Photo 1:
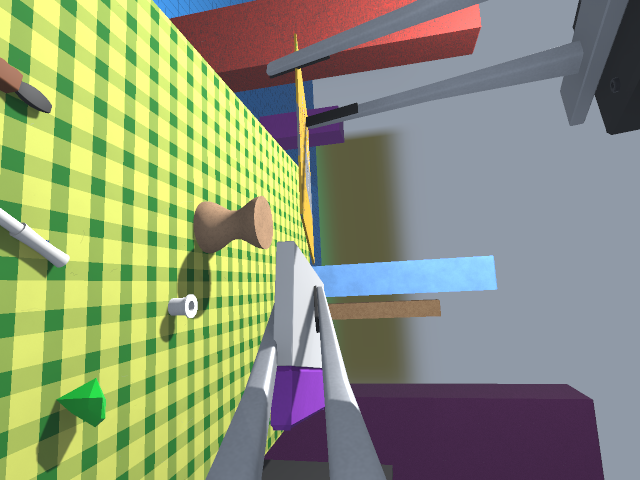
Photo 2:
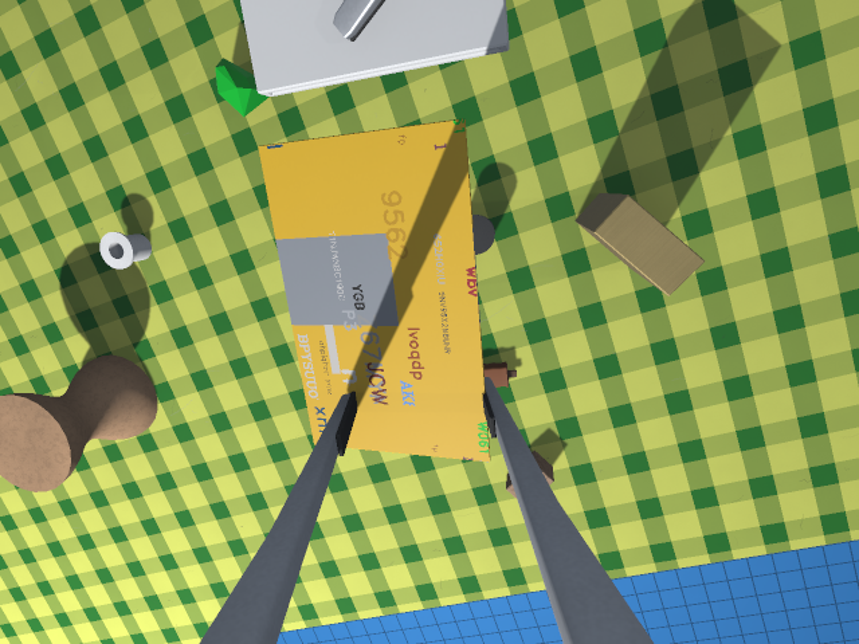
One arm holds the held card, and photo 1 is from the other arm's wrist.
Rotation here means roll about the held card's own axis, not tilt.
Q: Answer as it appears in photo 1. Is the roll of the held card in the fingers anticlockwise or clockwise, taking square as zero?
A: clockwise
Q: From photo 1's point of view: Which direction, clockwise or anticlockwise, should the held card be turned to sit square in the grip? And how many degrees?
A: anticlockwise, 20°
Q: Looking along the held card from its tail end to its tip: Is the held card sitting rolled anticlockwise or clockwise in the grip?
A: anticlockwise
